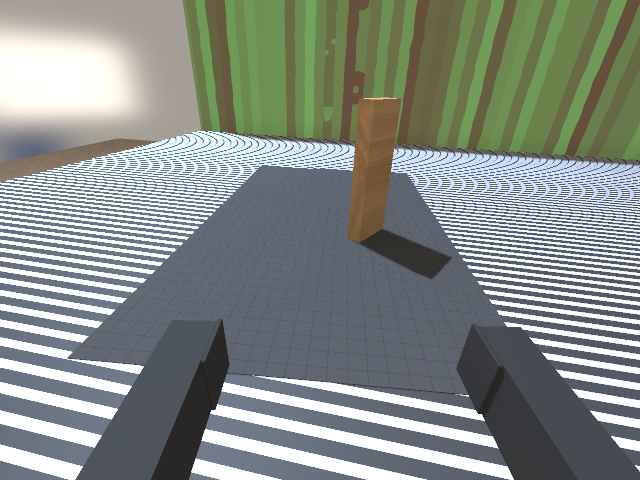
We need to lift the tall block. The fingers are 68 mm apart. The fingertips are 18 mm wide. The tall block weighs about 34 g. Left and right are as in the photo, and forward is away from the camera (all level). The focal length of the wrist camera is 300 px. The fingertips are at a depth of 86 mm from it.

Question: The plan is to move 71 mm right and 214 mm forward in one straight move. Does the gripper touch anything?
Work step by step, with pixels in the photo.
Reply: Path of the gripper's tip: [345, 344] to [405, 165]
Height above the table: 56 mm to 56 mm
After 181 mm, a finger hits the tall block at [356, 187].
Answer: Yes
